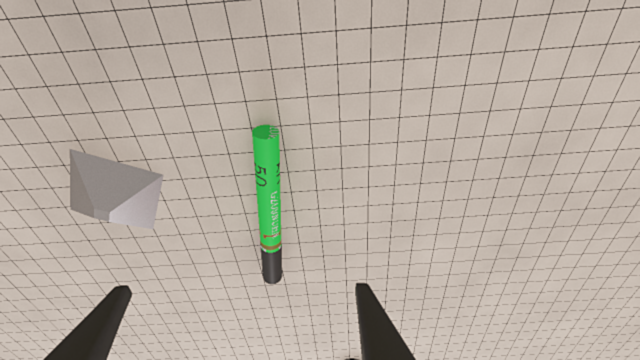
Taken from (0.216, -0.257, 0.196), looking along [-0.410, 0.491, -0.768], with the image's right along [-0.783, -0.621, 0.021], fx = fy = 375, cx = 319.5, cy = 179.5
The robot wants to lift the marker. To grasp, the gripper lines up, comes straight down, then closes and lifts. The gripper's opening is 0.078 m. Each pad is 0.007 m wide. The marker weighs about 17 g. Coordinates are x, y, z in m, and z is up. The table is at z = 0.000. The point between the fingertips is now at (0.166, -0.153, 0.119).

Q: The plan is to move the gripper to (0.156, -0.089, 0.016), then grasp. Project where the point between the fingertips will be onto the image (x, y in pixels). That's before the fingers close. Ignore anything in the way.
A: (227, 204)

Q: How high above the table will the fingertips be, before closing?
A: 0.016 m

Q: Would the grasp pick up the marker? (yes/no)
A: no

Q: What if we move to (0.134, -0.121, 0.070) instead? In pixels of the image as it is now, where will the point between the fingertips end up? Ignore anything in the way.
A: (276, 257)

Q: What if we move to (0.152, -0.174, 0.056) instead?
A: (311, 161)
